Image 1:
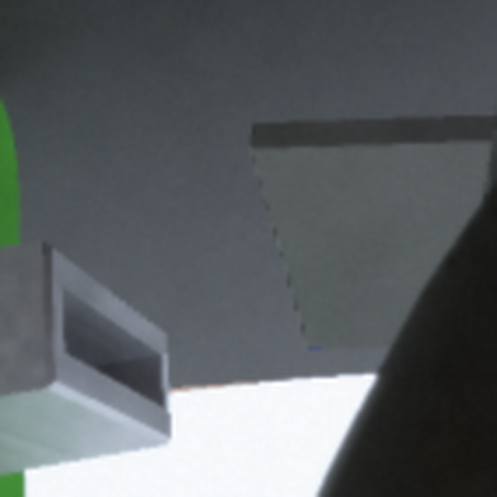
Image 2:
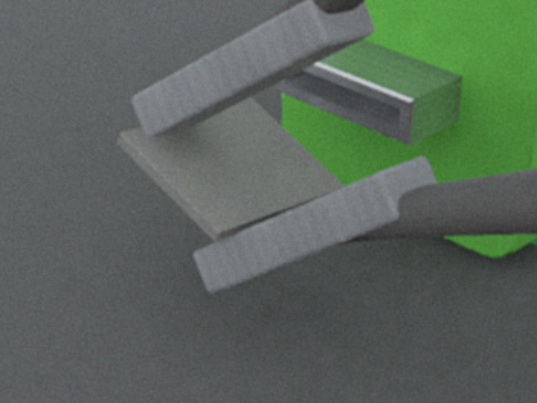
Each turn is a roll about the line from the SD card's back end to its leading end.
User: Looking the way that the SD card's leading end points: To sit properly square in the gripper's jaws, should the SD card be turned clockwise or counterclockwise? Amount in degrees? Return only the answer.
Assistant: 30 degrees clockwise

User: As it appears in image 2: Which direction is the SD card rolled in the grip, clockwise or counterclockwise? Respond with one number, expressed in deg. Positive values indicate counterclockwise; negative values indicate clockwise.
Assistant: +30

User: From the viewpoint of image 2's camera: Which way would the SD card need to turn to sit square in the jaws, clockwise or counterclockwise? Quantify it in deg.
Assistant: 30 degrees clockwise

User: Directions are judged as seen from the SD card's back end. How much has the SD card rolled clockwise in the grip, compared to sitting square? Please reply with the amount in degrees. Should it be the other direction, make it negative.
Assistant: -30
